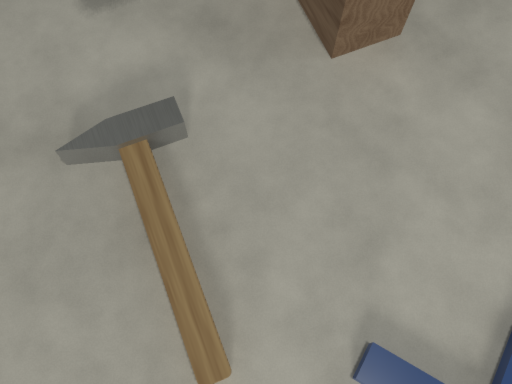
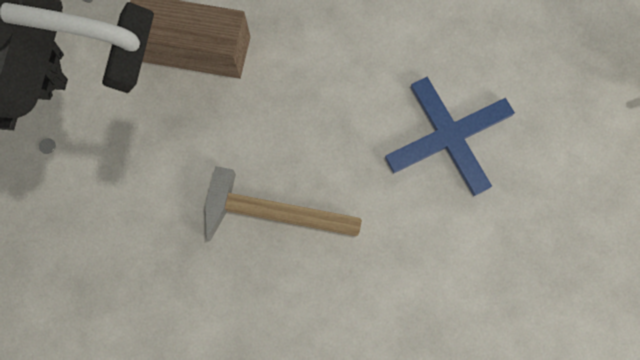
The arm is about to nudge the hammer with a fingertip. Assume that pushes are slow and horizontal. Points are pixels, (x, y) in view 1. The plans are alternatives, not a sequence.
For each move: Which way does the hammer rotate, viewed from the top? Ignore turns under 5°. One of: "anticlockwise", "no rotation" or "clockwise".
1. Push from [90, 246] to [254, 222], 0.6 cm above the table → anticlockwise
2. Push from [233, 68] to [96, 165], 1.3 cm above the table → anticlockwise
